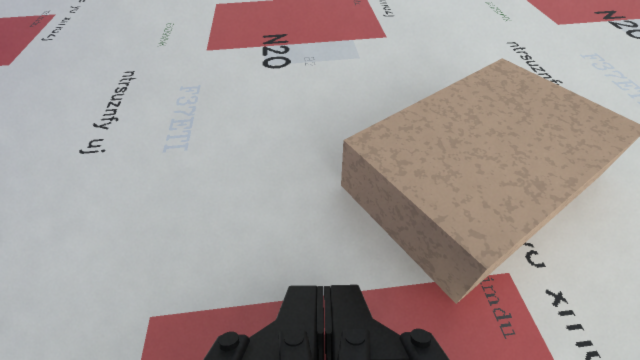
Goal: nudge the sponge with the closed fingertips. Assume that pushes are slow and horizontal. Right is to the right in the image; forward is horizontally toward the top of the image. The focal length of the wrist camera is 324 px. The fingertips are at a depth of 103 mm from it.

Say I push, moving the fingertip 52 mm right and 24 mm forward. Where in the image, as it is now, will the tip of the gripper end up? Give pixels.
(467, 242)

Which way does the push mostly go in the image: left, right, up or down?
right

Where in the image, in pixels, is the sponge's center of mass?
(483, 158)

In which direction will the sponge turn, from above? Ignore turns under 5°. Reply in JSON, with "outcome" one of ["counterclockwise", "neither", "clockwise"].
{"outcome": "counterclockwise"}
